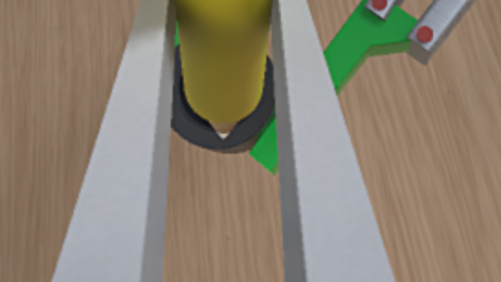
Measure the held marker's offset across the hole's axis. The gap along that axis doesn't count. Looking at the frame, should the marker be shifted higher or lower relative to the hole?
Higher
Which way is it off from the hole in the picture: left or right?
Right
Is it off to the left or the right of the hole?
right
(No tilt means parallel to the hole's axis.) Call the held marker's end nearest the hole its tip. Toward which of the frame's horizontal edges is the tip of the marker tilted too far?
Toward the bottom edge
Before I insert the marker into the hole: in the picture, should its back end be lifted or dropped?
Dropped
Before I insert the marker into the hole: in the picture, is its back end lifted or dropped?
Lifted
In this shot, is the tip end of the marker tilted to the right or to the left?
It's tilted to the left.
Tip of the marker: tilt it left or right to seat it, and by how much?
Right by 8°
